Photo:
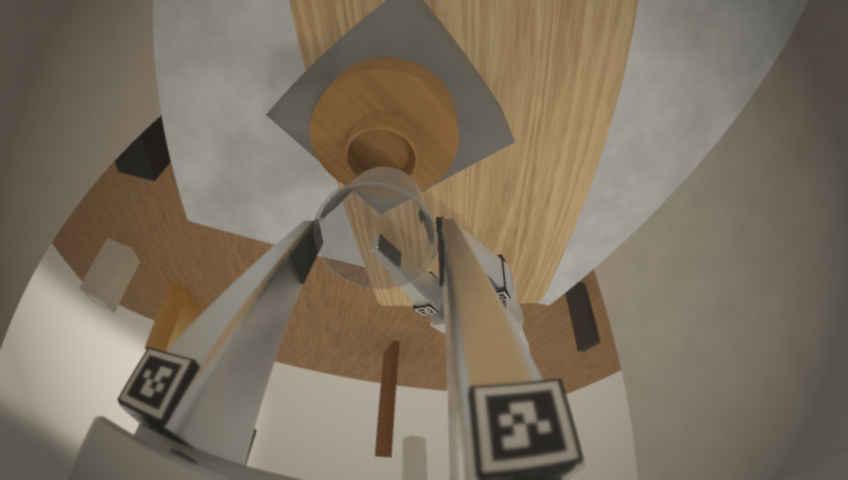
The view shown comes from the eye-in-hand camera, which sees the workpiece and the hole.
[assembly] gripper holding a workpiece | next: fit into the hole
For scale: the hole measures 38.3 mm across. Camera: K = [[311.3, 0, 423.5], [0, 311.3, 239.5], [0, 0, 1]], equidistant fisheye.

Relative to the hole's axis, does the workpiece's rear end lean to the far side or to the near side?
Near side

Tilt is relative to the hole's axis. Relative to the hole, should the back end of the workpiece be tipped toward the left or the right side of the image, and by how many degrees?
Toward the right side, 3 degrees

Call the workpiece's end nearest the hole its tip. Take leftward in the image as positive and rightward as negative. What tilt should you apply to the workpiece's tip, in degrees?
3°

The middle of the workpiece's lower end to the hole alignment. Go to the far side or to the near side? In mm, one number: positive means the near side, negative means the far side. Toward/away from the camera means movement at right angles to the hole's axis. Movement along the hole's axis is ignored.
+1.9

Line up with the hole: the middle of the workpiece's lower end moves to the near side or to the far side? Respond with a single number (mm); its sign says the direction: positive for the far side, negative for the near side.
-1.9

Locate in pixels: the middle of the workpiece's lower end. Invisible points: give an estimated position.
(385, 201)

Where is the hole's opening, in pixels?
(380, 159)

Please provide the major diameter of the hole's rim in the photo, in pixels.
69

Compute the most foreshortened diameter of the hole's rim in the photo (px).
56

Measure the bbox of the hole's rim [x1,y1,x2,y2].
[347, 129, 415, 186]

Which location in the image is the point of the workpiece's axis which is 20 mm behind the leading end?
(379, 221)

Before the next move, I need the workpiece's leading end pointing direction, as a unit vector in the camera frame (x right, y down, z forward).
[0.01, -0.54, 0.84]

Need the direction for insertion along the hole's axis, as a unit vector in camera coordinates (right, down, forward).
[0.03, -0.76, 0.65]

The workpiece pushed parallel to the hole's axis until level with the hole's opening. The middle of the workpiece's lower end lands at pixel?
(392, 164)
